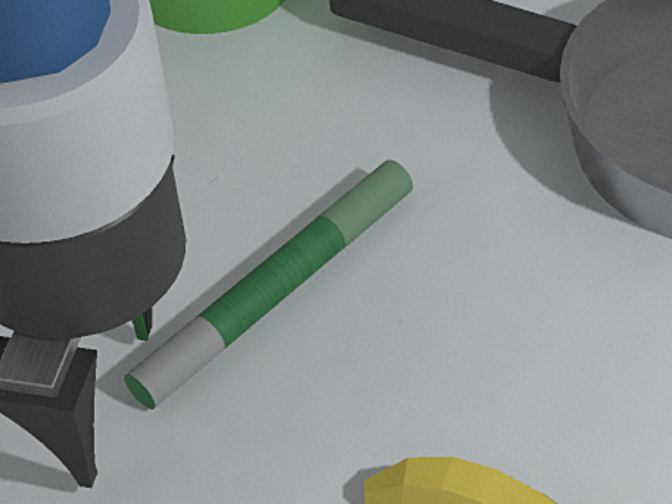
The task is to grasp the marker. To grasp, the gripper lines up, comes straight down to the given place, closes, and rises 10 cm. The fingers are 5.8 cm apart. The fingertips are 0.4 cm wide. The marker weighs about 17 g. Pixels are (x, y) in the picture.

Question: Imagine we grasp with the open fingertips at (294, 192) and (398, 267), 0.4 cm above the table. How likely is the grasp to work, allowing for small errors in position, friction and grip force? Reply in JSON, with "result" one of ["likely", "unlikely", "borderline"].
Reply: {"result": "likely"}
